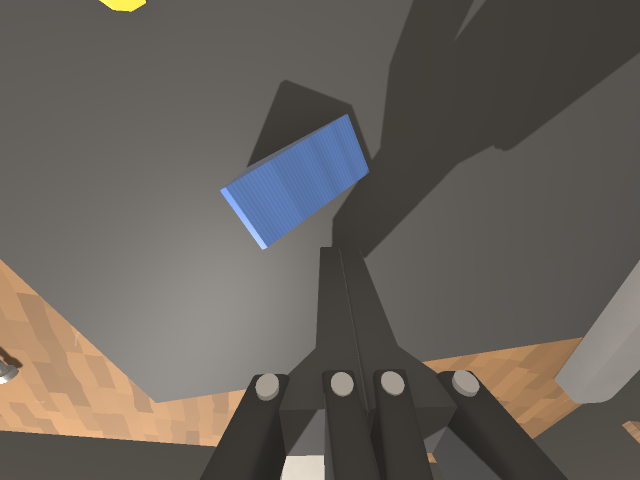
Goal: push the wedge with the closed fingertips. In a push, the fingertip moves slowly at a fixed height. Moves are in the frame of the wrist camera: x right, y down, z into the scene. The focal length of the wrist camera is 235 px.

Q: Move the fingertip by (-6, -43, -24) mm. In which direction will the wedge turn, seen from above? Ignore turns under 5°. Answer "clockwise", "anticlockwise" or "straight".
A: anticlockwise

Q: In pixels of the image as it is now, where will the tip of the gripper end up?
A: (326, 151)

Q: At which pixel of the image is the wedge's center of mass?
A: (292, 182)
